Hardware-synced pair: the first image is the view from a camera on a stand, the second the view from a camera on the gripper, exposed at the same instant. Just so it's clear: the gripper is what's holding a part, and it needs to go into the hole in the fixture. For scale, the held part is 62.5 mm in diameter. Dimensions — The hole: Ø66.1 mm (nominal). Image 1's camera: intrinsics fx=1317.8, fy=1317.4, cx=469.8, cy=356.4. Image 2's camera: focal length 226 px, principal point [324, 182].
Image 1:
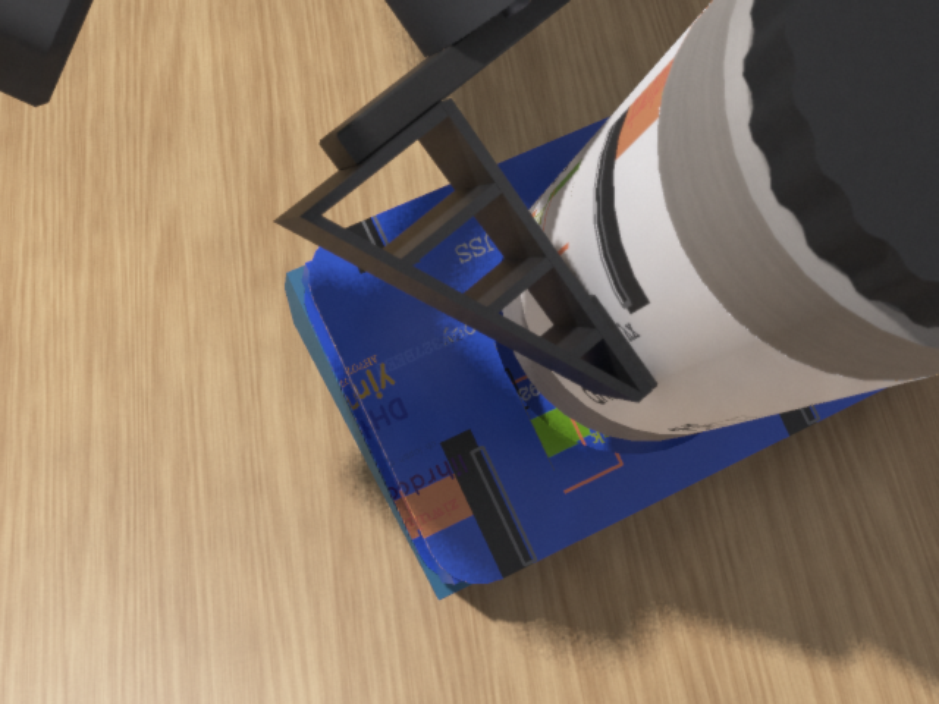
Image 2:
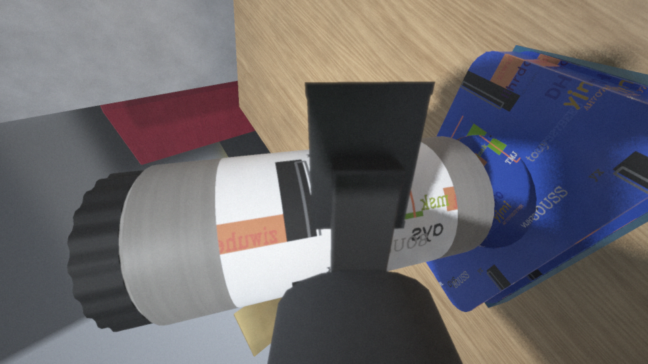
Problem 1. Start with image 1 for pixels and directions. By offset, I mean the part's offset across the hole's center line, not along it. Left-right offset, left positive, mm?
4.6 mm
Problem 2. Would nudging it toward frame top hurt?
No
